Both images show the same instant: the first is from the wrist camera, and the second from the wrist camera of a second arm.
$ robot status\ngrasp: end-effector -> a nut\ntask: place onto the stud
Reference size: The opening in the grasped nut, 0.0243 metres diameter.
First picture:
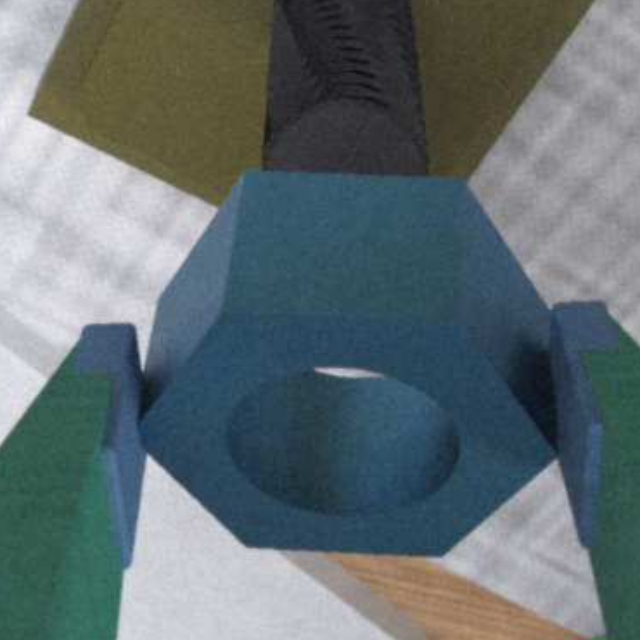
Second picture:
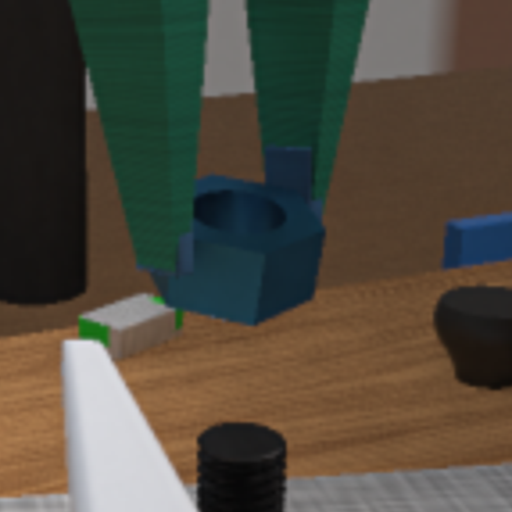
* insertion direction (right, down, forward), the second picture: [0.04, 0.95, 0.32]
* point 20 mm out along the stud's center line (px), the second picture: [243, 368]
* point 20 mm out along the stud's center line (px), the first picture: [346, 256]
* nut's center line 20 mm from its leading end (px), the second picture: [237, 213]
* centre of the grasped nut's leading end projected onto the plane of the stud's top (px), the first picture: [350, 132]
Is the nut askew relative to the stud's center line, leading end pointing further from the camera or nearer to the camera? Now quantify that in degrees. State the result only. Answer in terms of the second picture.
further, 11°
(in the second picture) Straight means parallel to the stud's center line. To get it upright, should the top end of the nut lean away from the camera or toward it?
away
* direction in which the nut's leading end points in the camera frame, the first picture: [0.07, -0.78, 0.62]
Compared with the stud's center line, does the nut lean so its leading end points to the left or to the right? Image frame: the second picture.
left
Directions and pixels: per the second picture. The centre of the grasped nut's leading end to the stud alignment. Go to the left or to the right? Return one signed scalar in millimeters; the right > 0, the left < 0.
5
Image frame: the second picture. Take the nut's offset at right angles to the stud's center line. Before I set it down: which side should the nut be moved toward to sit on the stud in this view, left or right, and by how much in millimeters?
Right, 5 millimeters
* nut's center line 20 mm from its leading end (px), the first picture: [342, 444]
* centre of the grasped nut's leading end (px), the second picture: [227, 281]
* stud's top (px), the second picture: [242, 438]
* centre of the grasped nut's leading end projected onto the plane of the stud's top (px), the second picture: [223, 429]
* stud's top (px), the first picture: [345, 179]
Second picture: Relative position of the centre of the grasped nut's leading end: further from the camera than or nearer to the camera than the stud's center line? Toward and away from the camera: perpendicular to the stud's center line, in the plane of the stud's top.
further
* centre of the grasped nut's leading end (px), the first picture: [354, 305]
